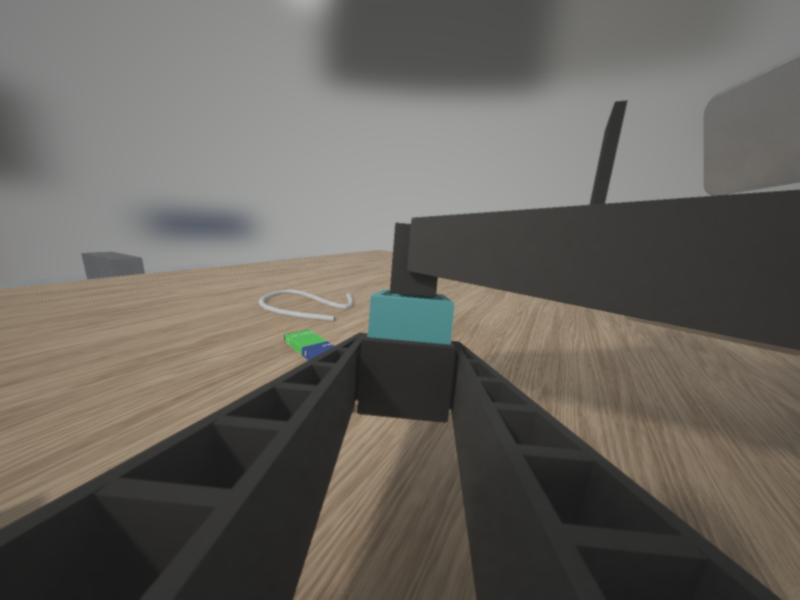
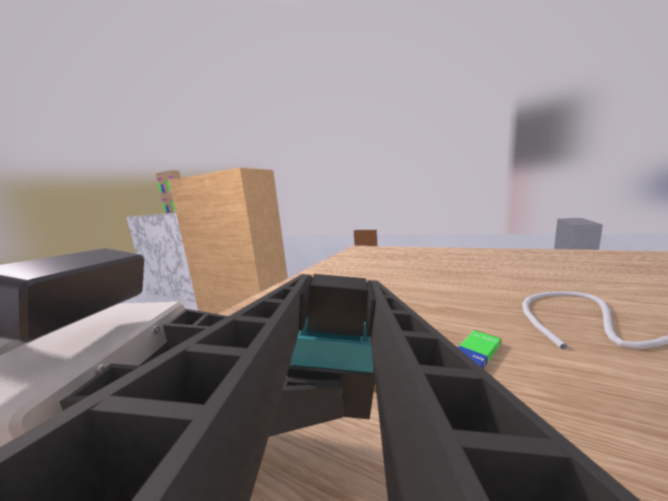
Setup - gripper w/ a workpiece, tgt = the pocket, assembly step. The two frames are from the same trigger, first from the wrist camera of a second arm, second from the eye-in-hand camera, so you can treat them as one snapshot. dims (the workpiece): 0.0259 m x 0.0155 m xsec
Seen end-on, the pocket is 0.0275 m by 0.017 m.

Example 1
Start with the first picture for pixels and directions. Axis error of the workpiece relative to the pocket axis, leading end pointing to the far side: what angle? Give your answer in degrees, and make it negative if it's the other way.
0

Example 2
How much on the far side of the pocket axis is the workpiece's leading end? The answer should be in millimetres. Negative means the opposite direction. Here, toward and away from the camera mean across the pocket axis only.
0.0

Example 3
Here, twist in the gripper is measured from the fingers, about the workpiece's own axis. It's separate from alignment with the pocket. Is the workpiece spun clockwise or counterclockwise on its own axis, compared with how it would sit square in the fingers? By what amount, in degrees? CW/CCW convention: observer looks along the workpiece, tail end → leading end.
0°
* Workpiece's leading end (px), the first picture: (413, 293)
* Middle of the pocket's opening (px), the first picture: (412, 294)
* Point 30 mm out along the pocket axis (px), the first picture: (420, 212)
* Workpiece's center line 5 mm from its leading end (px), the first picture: (414, 279)
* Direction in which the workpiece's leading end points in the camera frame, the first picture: [-0.08, 0.99, 0.11]
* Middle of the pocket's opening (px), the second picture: (335, 326)
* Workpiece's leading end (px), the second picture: (335, 325)
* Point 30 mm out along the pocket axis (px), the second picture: (340, 268)
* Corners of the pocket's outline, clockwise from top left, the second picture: (309, 315), (362, 320), (364, 339), (304, 333)
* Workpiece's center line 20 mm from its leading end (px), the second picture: (338, 287)
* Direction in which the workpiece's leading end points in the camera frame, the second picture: [-0.08, 0.96, 0.25]
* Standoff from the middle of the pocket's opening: 0.5 mm
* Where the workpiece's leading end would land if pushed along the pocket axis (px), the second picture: (335, 326)
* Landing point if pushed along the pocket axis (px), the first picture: (412, 294)
